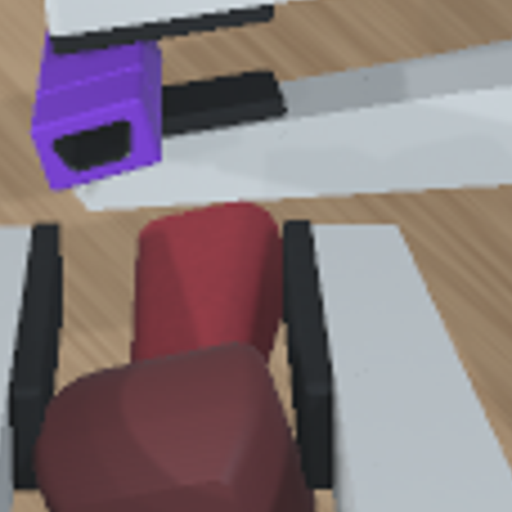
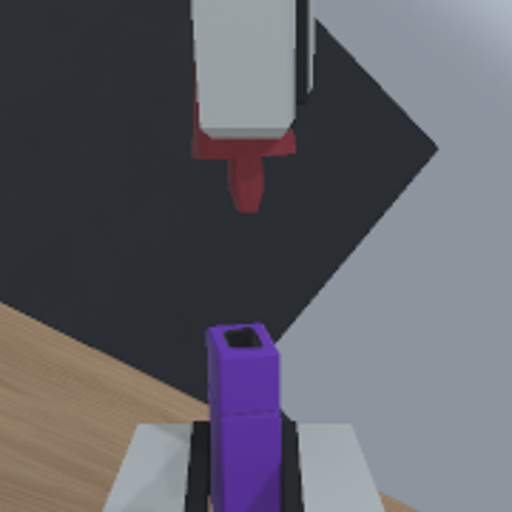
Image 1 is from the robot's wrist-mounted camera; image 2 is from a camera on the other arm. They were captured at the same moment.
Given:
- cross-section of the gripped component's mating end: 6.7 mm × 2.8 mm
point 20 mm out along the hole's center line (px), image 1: [86, 259]
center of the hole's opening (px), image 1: [95, 147]
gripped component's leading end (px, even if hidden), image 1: [222, 221]
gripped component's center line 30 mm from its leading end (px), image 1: [179, 464]
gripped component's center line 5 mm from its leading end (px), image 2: [243, 163]
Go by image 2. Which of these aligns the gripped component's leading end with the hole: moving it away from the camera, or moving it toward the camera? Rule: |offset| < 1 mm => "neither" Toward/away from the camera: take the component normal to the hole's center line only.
away
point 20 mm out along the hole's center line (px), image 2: [238, 170]
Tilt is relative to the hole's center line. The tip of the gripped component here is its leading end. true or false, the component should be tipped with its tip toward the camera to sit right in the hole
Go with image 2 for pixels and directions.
false
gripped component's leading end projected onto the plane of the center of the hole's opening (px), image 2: [249, 373]
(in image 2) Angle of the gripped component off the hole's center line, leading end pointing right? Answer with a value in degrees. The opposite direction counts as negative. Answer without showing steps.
2
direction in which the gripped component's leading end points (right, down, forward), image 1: [0.12, -0.34, 0.93]
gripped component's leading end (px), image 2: [246, 210]
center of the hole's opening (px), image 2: [241, 338]
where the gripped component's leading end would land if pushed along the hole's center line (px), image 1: [216, 123]
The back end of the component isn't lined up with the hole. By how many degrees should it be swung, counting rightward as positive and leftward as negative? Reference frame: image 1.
+7°
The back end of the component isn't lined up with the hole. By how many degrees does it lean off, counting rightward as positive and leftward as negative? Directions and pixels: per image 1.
-7°
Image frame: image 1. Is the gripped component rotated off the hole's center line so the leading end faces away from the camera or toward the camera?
toward
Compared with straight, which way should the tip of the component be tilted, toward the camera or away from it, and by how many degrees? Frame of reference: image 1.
Away from the camera, 3°
